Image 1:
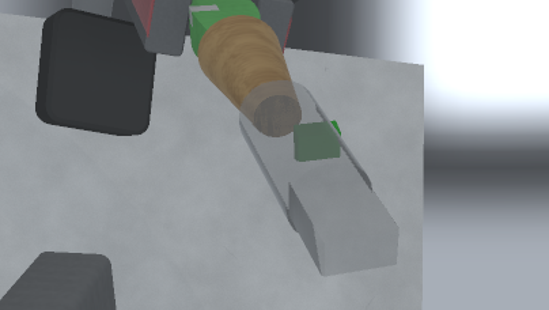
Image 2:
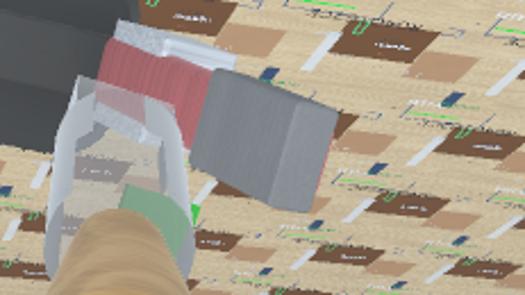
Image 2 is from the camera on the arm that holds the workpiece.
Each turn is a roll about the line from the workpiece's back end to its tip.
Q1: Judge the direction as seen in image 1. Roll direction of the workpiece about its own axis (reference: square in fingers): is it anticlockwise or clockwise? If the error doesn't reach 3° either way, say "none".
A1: Anticlockwise

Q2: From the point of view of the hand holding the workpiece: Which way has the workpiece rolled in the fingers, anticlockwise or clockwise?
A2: Clockwise

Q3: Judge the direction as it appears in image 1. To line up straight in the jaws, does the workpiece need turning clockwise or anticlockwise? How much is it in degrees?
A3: Clockwise, 14°

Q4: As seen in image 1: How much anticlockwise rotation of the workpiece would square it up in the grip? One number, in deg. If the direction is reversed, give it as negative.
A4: -14
